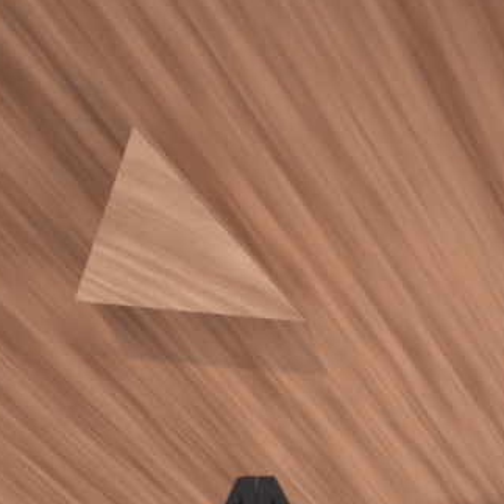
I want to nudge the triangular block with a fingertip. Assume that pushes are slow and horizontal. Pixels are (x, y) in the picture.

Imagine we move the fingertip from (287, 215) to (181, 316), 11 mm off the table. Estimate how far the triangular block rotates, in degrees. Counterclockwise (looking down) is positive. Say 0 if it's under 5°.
-53
